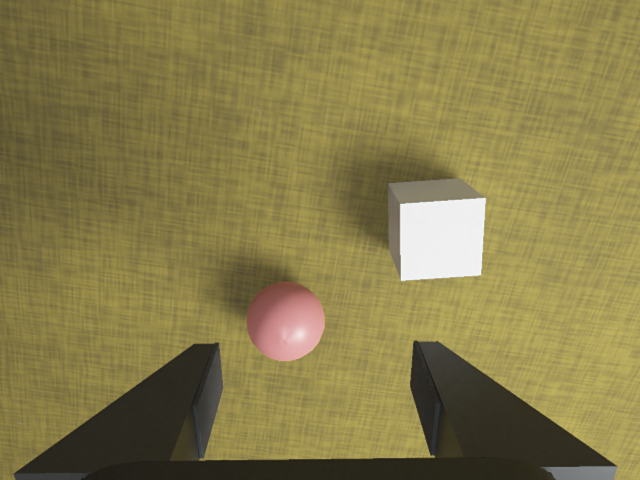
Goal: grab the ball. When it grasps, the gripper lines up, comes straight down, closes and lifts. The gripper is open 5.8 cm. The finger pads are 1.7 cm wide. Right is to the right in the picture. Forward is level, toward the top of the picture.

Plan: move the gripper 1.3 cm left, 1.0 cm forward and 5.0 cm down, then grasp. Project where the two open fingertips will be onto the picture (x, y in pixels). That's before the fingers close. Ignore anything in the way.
(209, 266) and (354, 265)

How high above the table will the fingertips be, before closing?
2.1 cm

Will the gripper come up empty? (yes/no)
yes

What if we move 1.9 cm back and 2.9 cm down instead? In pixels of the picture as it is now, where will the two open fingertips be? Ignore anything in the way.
(239, 360) and (392, 358)

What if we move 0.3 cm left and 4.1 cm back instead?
(223, 466) and (395, 464)

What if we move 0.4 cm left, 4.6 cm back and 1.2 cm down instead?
(225, 450) and (383, 448)

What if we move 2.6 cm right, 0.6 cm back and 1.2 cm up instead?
(305, 409) and (508, 406)
